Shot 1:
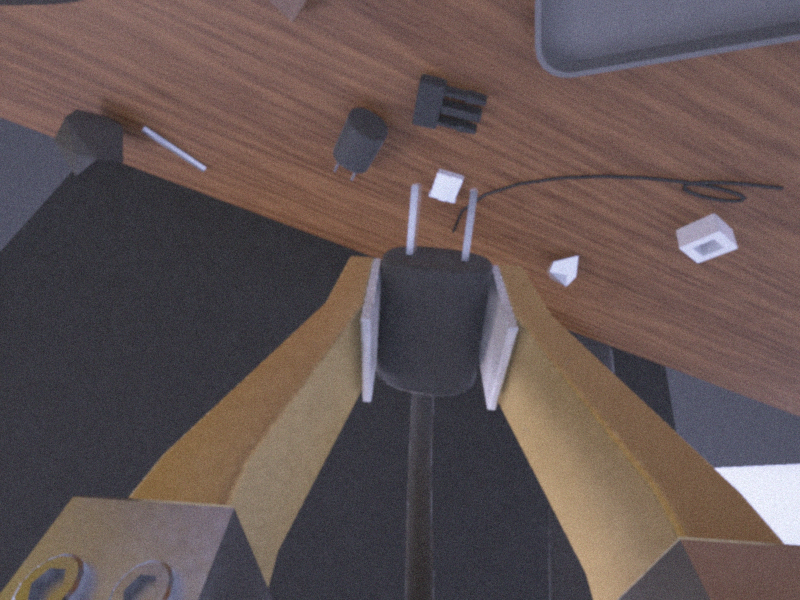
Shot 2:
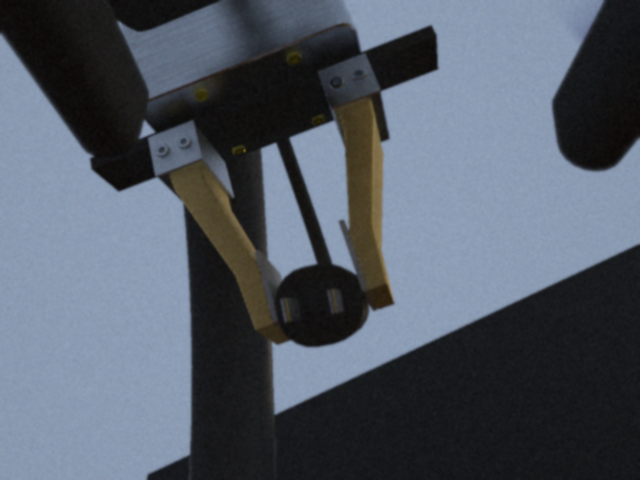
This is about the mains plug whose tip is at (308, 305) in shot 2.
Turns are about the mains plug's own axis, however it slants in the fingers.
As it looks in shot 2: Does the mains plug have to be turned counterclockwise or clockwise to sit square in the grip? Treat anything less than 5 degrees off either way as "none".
Counterclockwise

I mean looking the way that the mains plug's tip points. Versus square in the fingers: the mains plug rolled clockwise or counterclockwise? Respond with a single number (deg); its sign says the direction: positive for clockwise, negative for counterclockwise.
-8.4

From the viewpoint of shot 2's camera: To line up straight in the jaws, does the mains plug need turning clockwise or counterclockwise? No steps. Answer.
Counterclockwise

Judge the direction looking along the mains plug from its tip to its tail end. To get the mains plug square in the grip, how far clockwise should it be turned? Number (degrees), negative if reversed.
-8.4
